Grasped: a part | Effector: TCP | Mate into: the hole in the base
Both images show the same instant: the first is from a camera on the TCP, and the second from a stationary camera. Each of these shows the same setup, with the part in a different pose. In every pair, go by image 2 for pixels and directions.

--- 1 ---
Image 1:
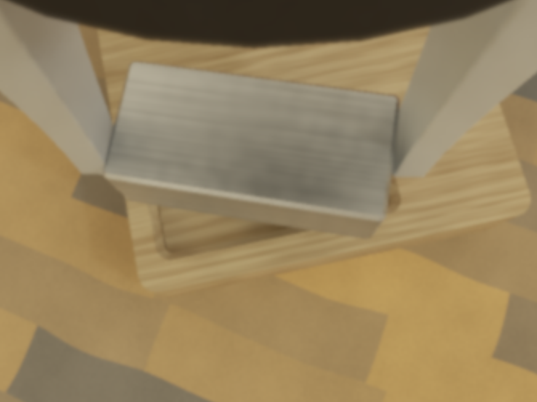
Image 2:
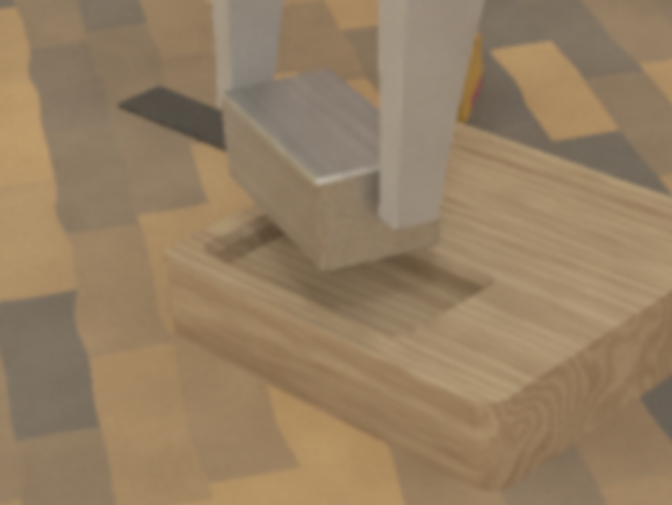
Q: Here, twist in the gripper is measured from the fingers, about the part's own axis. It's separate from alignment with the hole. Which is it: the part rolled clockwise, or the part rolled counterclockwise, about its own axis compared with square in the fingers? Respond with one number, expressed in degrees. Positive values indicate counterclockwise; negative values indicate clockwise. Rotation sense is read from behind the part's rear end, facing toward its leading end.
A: -9

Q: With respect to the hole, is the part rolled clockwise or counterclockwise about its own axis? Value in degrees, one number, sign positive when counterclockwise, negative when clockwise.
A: -22

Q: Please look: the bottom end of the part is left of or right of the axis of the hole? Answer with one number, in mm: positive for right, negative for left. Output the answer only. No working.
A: -2

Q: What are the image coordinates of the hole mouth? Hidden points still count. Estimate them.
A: (345, 263)

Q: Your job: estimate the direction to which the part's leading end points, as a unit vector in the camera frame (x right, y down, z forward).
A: [0.06, 0.90, 0.43]

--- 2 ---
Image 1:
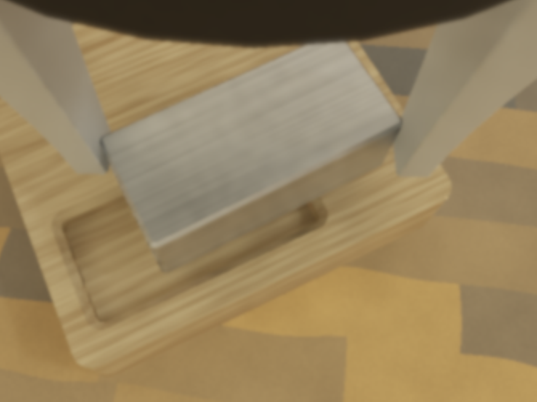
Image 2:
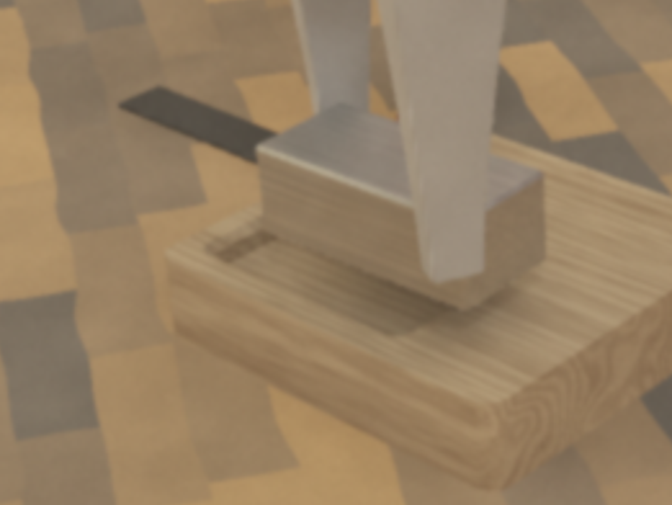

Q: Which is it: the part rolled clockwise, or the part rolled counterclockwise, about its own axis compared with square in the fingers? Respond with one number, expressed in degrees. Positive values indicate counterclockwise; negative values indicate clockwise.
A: 29

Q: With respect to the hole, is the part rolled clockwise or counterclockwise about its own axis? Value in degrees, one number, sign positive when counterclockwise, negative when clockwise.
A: 2

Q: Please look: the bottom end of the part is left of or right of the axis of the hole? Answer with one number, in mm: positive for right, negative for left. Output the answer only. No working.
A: 13

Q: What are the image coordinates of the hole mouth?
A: (345, 263)

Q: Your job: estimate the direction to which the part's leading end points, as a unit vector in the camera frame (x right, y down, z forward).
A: [0.06, 0.87, 0.49]

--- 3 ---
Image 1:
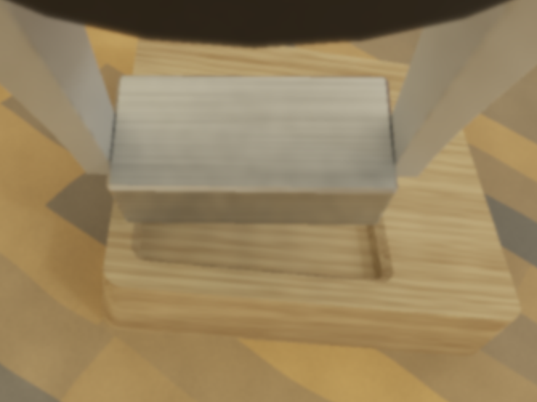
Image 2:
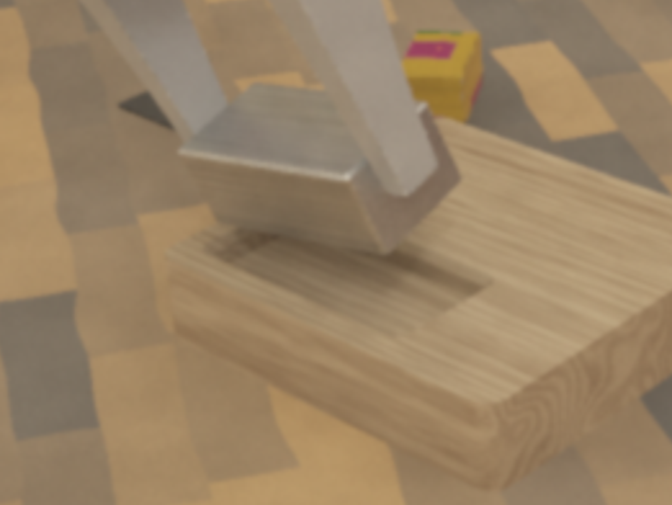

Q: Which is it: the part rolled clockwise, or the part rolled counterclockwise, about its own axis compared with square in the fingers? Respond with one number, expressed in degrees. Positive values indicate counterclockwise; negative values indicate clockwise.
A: 0

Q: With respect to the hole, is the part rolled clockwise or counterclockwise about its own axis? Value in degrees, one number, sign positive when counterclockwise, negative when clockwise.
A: 0

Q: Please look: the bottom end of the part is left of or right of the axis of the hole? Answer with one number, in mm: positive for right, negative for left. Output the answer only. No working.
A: -1

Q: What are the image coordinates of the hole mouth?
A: (345, 263)

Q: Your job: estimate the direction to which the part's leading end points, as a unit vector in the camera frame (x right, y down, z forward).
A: [0.39, 0.77, 0.50]
